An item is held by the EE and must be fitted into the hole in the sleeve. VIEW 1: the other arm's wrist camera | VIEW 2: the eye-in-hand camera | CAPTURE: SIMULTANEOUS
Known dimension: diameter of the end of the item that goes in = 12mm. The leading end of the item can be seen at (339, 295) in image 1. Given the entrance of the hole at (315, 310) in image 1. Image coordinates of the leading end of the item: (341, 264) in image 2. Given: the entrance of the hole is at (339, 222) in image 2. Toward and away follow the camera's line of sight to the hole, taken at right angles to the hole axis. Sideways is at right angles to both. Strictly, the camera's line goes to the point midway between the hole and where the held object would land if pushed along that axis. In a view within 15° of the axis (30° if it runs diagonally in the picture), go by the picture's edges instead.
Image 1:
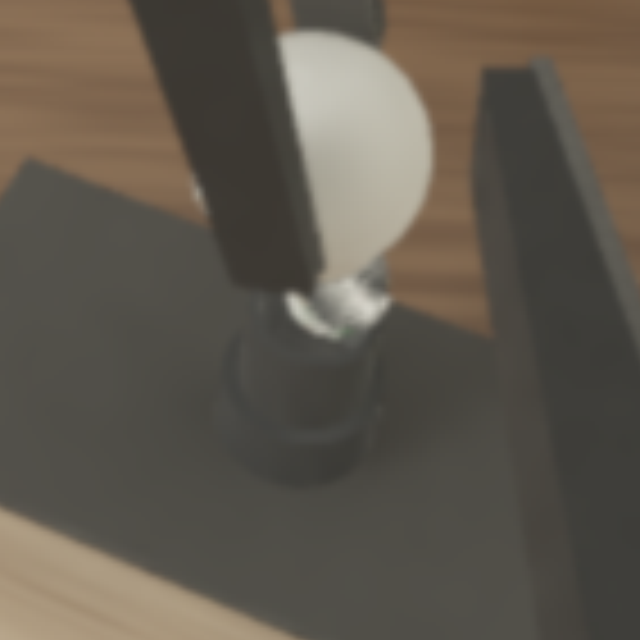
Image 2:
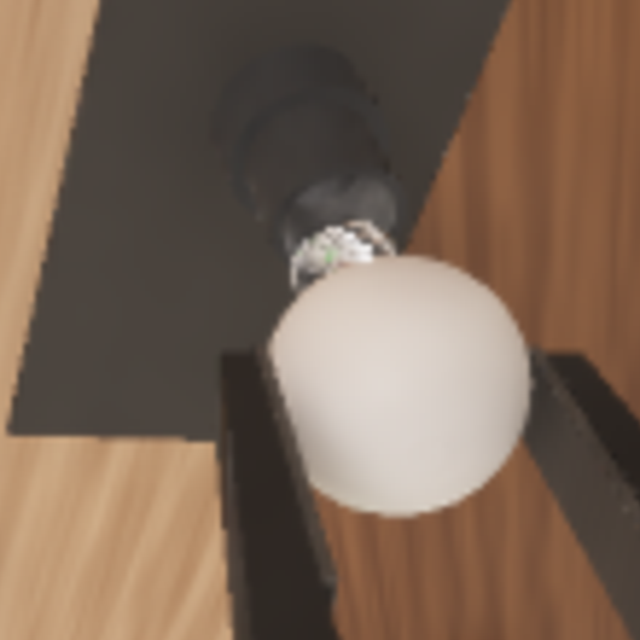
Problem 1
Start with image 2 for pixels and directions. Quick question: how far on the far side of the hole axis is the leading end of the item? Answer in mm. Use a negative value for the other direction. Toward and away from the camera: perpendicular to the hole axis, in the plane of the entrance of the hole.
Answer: 2
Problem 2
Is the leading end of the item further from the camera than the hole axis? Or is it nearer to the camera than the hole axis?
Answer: Further
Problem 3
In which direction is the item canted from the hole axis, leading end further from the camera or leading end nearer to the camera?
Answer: Further
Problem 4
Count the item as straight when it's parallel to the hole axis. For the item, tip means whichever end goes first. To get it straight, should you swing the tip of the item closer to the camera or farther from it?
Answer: closer
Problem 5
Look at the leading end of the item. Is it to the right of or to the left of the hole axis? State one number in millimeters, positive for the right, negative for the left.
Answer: -2
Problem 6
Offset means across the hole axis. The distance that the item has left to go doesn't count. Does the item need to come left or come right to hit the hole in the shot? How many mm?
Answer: Right, 2 mm
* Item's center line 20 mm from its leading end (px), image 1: (317, 192)
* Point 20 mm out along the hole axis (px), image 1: (336, 201)
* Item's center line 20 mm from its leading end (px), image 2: (379, 350)
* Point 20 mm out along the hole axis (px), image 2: (391, 336)
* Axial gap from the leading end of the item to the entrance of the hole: 5 mm
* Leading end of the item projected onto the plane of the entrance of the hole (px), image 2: (330, 239)
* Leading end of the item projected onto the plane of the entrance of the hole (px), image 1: (334, 319)
